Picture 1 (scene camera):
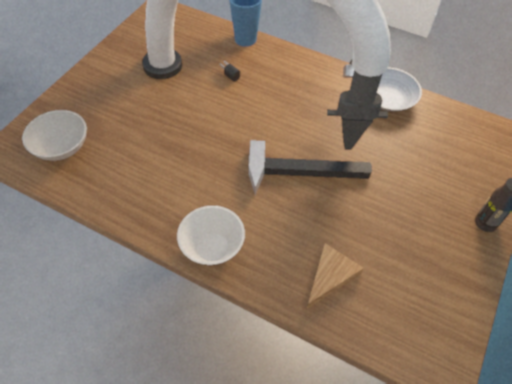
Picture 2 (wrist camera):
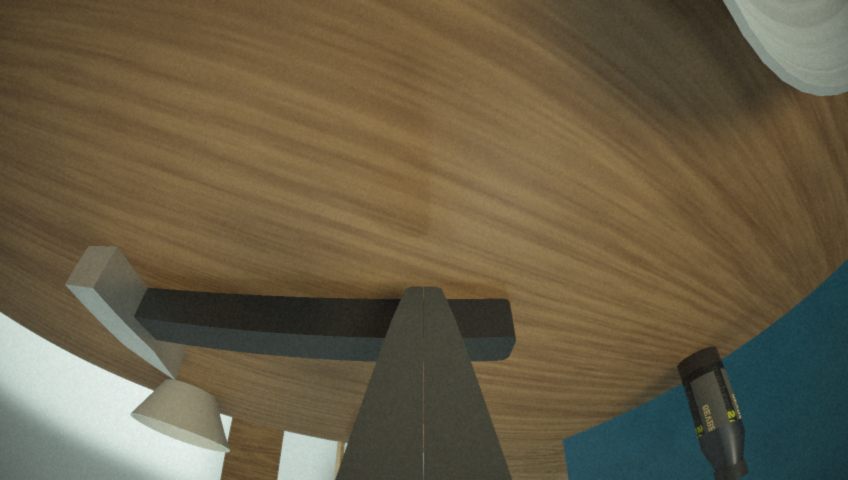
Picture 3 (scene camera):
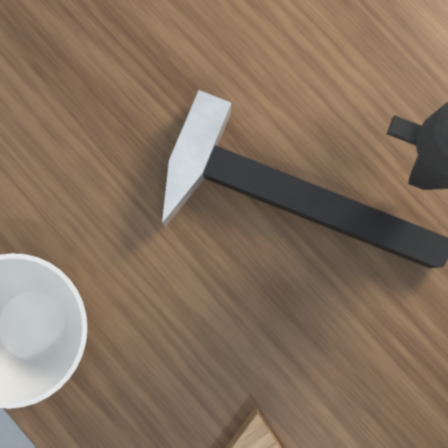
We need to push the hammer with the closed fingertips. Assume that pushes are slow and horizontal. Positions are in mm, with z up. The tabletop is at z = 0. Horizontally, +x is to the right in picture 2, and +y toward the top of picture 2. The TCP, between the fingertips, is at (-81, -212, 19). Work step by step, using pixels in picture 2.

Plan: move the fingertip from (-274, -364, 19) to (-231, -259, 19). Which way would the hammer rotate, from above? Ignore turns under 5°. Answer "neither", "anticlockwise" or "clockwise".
Center of mass: (145, 315)
Path: (193, 389) to (165, 330)
Looking along the push, its line passes 17 mm right of the center of mass.
Pushing on the right turns it counterclockwise.
Answer: anticlockwise
